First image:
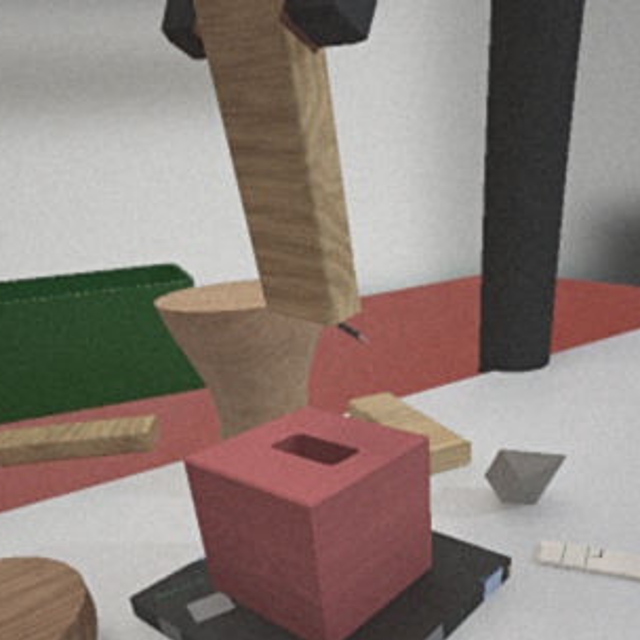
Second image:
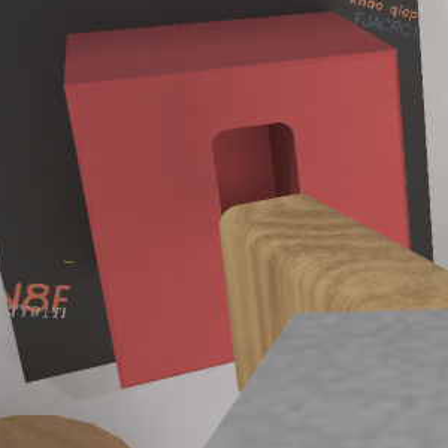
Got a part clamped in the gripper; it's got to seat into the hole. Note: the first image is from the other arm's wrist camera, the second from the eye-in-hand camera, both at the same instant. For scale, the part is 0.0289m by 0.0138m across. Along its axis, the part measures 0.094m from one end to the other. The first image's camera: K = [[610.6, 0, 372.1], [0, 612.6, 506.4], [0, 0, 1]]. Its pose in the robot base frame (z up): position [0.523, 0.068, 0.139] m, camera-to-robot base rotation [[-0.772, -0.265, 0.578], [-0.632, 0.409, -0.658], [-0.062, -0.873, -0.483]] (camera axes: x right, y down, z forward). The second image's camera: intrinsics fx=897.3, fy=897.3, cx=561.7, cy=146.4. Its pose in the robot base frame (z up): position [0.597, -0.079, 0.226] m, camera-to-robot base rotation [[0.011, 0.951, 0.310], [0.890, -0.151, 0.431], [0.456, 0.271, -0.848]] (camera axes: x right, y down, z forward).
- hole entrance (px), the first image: (313, 448)
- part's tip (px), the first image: (312, 309)
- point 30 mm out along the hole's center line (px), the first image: (303, 356)
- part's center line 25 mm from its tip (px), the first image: (295, 219)
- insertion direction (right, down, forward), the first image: [0.06, 0.87, 0.48]
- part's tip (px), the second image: (277, 295)
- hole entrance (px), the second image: (261, 201)
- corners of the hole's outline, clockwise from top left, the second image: (210, 131), (292, 120), (308, 265), (230, 281)
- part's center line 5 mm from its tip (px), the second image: (290, 306)
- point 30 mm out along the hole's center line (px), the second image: (293, 262)
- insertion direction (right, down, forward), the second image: [-0.46, -0.27, 0.85]
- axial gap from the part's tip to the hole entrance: 43 mm
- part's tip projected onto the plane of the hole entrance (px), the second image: (233, 199)
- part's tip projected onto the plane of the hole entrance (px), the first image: (326, 444)
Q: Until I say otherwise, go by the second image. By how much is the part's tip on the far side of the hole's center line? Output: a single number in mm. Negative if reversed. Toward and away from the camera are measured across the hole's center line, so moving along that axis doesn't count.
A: -3
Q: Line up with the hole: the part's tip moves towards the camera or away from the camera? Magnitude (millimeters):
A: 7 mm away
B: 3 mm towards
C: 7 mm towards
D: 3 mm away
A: D
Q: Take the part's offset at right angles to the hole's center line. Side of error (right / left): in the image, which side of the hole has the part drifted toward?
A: Left
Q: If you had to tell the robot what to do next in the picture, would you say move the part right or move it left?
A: I'd say move it right.
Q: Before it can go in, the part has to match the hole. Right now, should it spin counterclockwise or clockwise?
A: counterclockwise
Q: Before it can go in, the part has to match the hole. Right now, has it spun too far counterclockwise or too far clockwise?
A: clockwise
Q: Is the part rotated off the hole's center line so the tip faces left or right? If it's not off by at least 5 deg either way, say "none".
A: left
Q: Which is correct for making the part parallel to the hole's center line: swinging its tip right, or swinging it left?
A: right
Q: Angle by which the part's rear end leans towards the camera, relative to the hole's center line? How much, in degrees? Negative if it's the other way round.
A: +1
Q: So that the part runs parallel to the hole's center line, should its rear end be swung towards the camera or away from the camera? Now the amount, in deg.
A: 1 deg away
